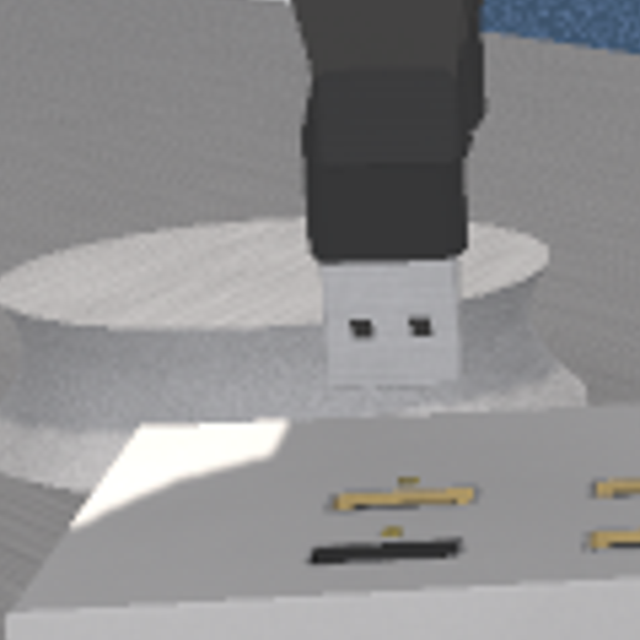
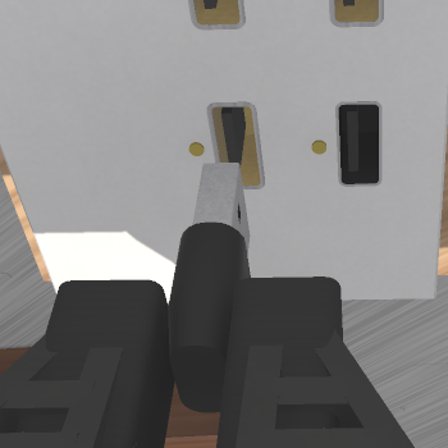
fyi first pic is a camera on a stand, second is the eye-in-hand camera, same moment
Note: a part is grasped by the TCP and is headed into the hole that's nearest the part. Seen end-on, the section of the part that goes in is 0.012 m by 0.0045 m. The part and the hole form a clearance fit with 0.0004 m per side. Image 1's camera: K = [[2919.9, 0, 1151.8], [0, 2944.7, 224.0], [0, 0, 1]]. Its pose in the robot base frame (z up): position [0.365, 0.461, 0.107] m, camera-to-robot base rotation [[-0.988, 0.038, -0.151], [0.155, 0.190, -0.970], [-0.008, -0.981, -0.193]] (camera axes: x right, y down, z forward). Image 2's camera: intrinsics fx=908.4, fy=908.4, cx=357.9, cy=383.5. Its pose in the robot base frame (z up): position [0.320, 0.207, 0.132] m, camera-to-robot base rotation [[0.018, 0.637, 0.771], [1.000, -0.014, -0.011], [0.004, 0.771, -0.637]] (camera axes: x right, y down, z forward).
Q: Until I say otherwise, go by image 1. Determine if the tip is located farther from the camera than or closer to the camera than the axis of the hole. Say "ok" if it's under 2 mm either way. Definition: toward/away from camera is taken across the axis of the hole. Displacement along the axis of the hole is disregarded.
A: ok
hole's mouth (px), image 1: x=403, y=499
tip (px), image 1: x=397, y=382
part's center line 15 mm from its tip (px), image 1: x=387, y=222
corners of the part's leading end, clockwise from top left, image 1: x=333, y=379, x=465, y=373, x=461, y=385, x=327, y=391
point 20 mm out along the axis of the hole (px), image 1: x=391, y=288
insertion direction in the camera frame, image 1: [0.01, 0.98, 0.19]
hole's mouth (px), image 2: x=236, y=147
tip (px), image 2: x=227, y=200
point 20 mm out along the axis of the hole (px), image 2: x=223, y=248
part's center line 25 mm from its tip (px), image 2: x=207, y=347
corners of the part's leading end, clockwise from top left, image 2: x=202, y=161, x=239, y=161, x=250, y=236, x=216, y=236
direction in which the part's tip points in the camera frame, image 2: [0.00, -0.77, 0.64]
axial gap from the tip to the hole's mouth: 11 mm
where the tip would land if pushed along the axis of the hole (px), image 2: x=234, y=147
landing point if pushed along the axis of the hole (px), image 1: x=404, y=498
